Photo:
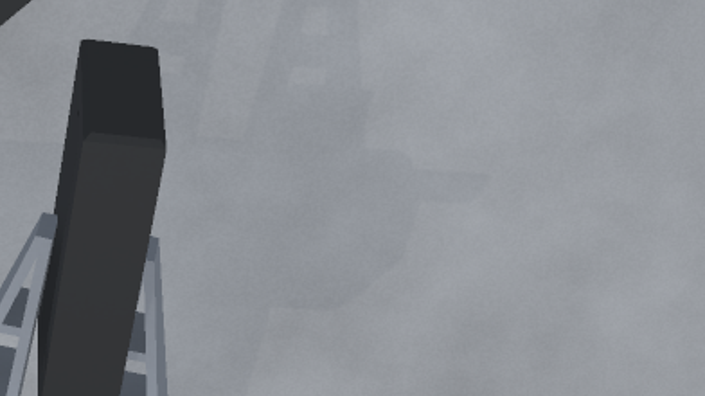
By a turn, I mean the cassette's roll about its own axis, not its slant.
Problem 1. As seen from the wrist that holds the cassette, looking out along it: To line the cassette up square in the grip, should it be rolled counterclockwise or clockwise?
Counterclockwise
